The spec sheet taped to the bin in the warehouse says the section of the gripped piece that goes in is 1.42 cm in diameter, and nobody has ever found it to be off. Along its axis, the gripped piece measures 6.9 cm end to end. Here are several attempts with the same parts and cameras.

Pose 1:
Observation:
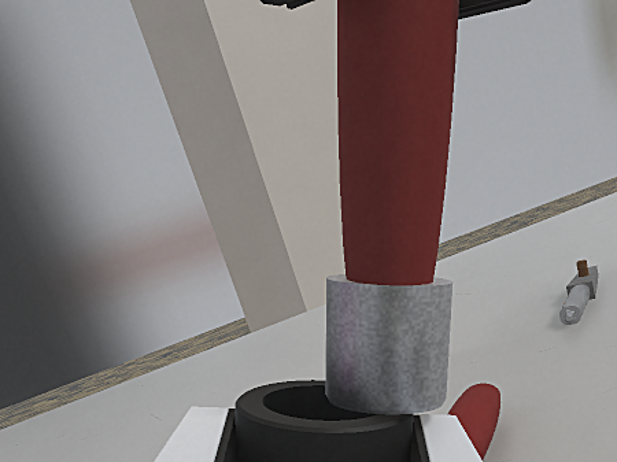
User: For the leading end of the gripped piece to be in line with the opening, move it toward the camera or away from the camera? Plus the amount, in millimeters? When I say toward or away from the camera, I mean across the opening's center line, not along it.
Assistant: Toward, 0.2 mm
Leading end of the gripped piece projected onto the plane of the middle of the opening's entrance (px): (385, 404)

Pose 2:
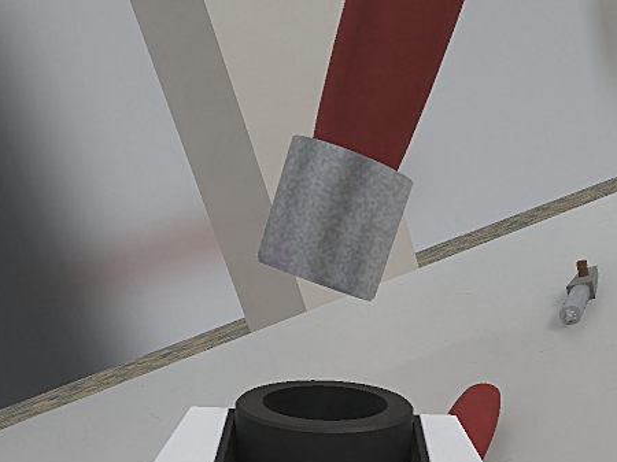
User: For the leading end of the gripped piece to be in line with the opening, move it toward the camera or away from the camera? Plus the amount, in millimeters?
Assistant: Toward, 3.9 mm
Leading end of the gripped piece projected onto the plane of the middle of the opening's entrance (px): (313, 392)

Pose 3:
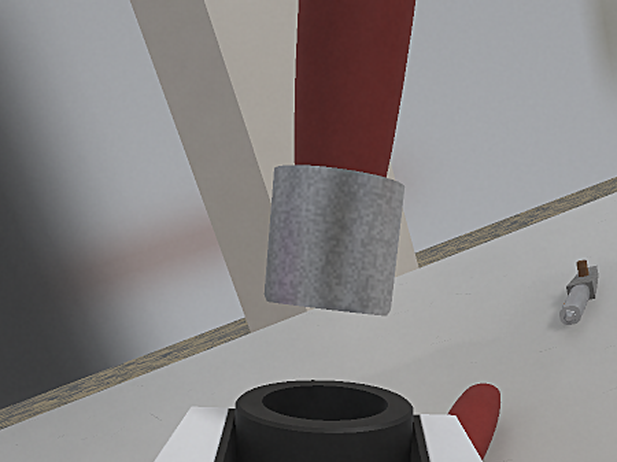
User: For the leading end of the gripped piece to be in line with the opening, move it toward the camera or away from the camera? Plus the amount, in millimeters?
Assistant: Away, 0.2 mm
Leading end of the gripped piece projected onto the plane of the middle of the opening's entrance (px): (325, 402)

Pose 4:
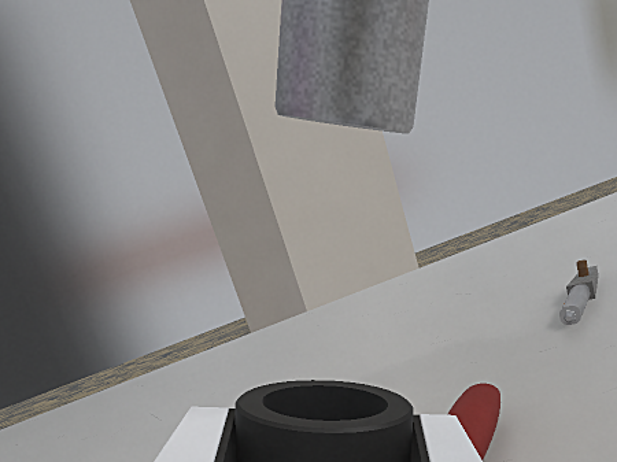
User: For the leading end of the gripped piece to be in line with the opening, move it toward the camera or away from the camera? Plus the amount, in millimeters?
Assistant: Away, 1.0 mm
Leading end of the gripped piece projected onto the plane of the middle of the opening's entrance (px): (336, 404)

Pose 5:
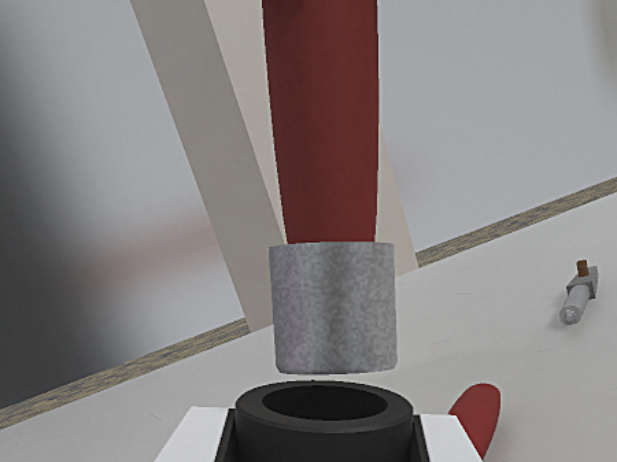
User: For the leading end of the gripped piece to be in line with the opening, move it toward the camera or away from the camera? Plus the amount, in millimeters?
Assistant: Toward, 1.2 mm
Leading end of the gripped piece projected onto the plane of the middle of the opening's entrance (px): (336, 399)

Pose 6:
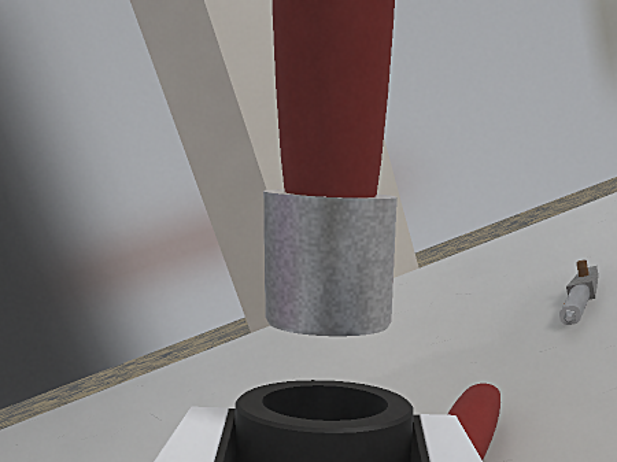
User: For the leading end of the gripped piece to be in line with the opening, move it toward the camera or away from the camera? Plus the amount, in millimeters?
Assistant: Toward, 0.1 mm
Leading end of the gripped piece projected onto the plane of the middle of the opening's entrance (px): (326, 401)
